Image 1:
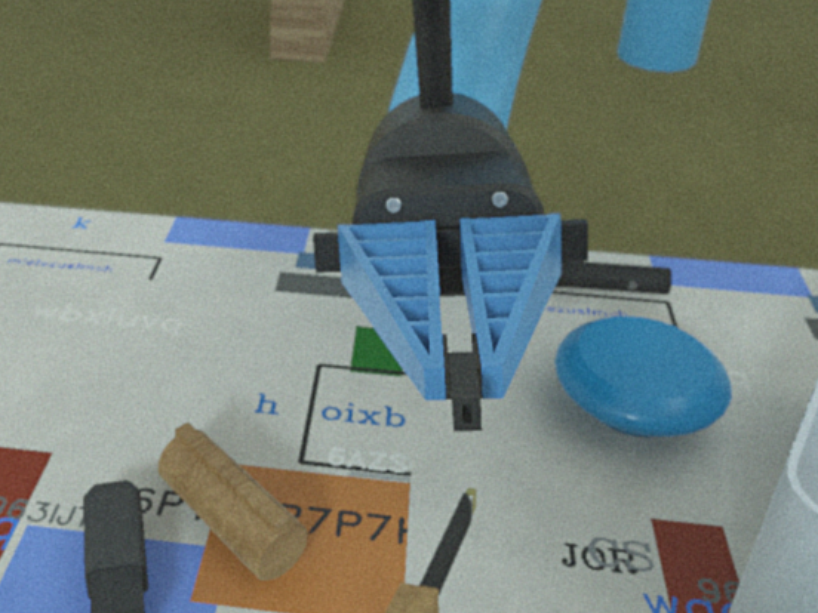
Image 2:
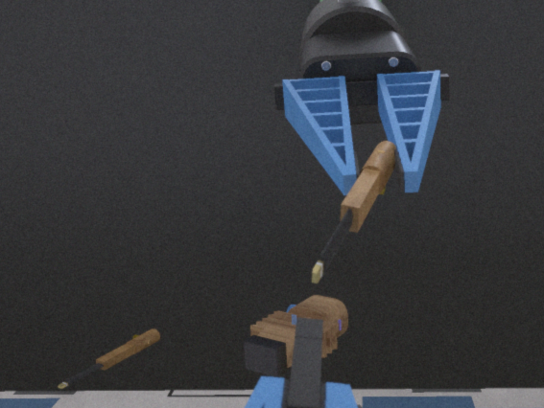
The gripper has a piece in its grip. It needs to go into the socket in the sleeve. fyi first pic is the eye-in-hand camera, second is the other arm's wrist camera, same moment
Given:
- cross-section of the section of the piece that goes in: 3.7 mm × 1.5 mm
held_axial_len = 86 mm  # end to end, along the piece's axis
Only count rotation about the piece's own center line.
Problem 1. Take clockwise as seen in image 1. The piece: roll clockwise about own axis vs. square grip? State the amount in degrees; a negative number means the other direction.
-7

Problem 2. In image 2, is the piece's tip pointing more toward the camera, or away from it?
Toward
